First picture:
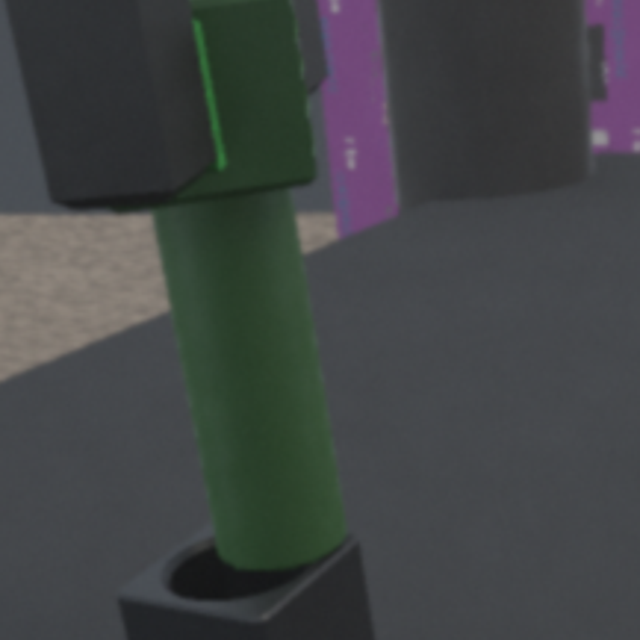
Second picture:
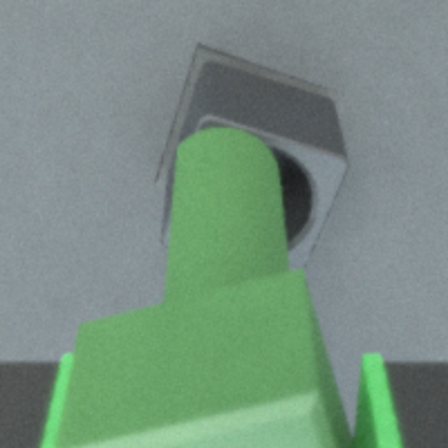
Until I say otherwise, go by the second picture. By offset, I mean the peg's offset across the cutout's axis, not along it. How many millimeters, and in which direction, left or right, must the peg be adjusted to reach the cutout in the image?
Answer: 4.1 mm, right

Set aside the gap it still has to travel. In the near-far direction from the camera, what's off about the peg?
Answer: It's too near the camera.

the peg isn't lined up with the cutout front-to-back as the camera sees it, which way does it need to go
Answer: back, away from the camera

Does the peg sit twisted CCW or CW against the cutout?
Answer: It sits twisted 34° CCW.
